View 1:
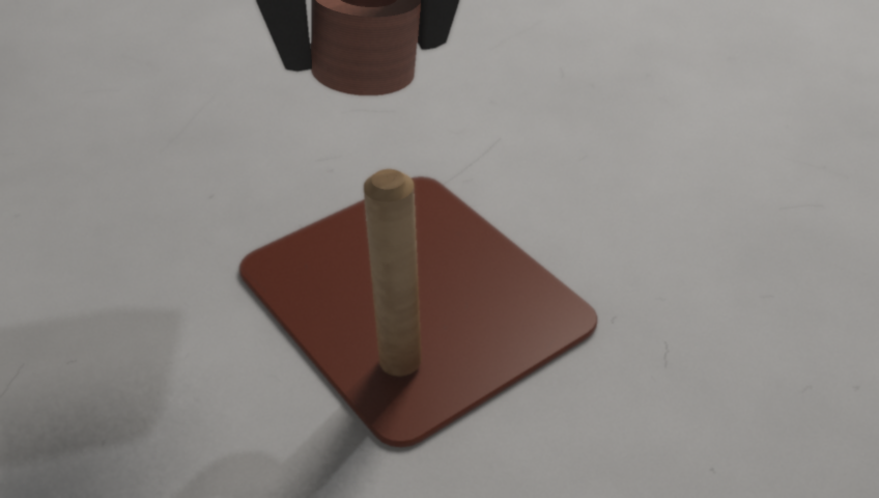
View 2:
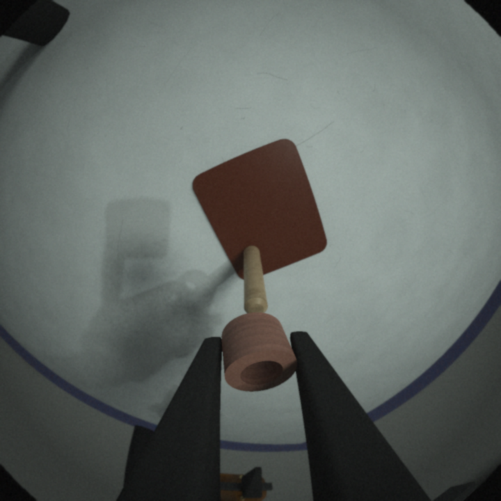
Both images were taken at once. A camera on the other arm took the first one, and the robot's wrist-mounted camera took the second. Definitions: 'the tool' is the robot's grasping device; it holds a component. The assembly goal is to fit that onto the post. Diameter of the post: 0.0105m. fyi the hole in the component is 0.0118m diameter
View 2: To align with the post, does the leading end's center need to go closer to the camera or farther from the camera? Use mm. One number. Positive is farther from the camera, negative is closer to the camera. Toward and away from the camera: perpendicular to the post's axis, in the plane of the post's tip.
7.4
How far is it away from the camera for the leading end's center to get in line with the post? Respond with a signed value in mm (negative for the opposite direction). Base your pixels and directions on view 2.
7.4
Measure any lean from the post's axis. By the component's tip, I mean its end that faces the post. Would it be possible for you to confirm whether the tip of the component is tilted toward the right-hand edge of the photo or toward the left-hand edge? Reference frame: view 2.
It is tilted toward the left-hand edge.
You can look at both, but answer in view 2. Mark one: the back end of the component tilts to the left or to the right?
right
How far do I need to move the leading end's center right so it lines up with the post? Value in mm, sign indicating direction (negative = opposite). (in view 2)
2.0
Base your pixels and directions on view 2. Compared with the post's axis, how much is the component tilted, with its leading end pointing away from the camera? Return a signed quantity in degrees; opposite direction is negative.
3
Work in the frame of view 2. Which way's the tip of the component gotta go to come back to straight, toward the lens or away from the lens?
Toward
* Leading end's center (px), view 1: (362, 72)
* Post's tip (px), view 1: (388, 178)
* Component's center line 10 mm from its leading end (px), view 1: (365, 23)
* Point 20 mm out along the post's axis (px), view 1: (382, 95)
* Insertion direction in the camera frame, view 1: [0.02, 0.73, 0.68]
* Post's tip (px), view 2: (256, 309)
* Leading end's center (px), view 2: (252, 335)
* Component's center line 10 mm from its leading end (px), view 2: (258, 358)
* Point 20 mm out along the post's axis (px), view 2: (258, 346)
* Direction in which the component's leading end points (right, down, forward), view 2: [-0.16, -0.36, 0.92]
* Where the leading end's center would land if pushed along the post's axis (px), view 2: (250, 296)
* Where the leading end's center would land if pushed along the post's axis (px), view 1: (370, 159)
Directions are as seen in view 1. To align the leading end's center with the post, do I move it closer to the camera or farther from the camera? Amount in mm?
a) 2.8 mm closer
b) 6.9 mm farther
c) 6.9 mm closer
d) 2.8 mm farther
c
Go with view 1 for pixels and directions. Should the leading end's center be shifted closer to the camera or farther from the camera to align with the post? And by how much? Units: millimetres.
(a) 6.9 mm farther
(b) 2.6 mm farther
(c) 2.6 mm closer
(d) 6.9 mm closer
d
